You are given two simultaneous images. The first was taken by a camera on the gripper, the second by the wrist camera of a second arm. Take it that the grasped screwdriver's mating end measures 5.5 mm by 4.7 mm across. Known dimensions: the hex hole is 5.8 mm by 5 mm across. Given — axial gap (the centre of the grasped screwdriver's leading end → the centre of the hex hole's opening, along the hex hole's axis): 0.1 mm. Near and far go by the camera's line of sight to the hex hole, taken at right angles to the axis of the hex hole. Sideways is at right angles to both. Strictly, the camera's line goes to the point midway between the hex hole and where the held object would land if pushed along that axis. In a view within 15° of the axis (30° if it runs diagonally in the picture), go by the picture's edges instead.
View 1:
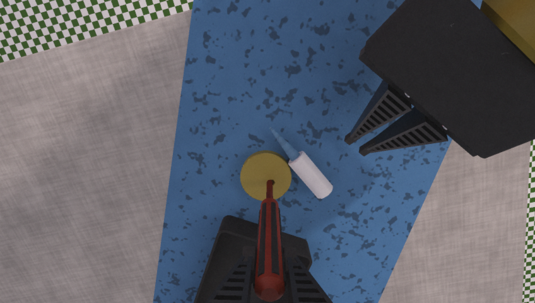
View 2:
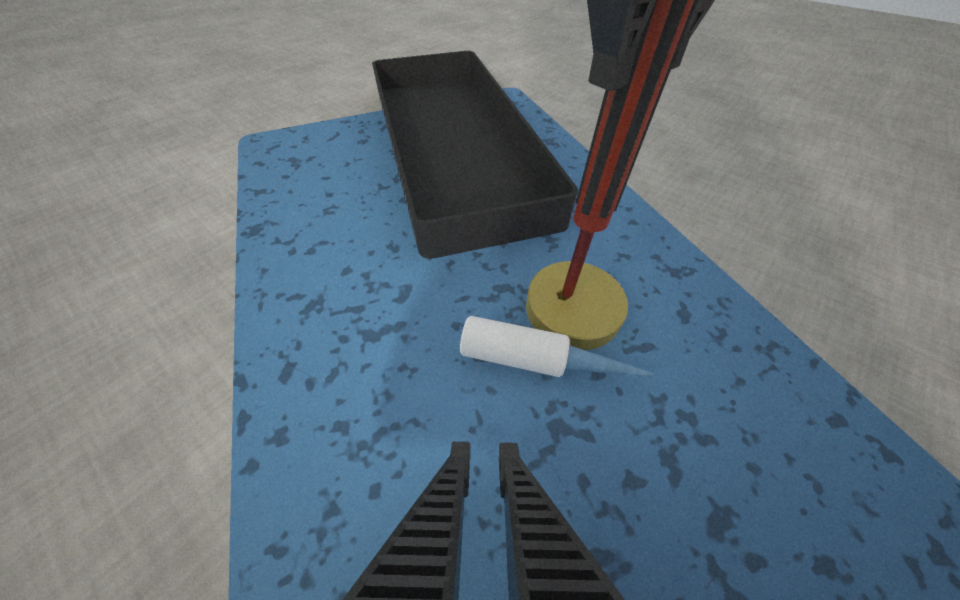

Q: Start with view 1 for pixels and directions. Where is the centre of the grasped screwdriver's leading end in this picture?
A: [269, 182]

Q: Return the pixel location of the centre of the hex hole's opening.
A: [271, 182]

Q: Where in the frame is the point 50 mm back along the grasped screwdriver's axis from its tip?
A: [269, 208]

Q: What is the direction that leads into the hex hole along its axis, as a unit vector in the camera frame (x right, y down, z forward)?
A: [0.01, -0.26, 0.97]

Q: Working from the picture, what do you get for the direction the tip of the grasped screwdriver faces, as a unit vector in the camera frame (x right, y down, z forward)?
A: [0.01, -0.26, 0.97]

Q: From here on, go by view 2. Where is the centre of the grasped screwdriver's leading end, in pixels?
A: [566, 294]

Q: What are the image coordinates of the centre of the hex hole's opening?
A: [563, 295]

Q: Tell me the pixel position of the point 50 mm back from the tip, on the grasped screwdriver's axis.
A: [593, 211]

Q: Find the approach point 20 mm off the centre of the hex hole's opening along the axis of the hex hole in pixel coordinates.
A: [571, 267]

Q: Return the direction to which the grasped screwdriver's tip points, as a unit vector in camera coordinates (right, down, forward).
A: [0.00, 0.60, 0.80]

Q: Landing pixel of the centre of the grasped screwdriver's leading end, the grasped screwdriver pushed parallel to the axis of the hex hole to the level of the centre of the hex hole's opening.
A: [566, 294]

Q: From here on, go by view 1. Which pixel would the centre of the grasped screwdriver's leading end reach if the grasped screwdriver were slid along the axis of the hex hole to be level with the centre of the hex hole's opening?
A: [269, 181]

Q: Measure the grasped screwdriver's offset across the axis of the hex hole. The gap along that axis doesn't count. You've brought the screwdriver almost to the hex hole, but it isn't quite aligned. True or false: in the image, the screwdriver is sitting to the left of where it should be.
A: True
